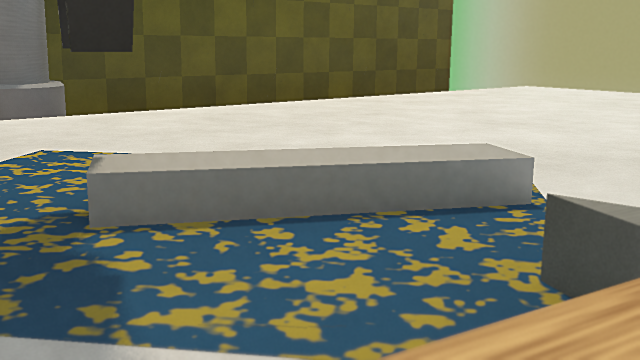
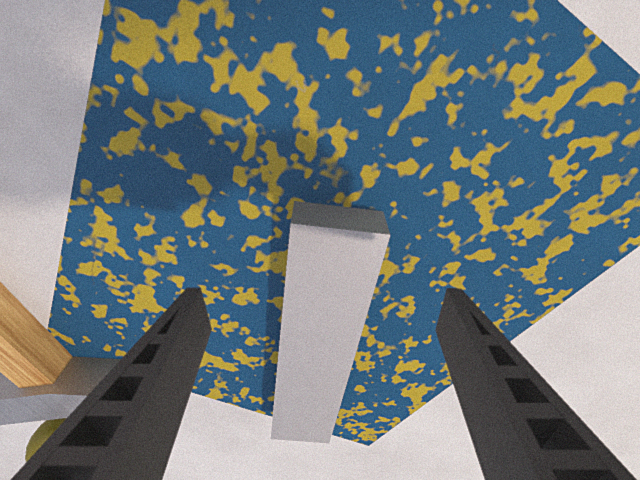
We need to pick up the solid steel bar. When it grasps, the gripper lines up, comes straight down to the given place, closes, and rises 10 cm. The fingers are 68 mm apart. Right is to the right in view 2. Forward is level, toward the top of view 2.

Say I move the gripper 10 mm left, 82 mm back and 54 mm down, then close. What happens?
It's held firmly, and lifts cleanly.

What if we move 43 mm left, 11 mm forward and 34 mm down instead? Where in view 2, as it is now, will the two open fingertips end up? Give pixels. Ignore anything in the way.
[107, 216] and [297, 216]

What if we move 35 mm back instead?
[225, 381] and [420, 382]
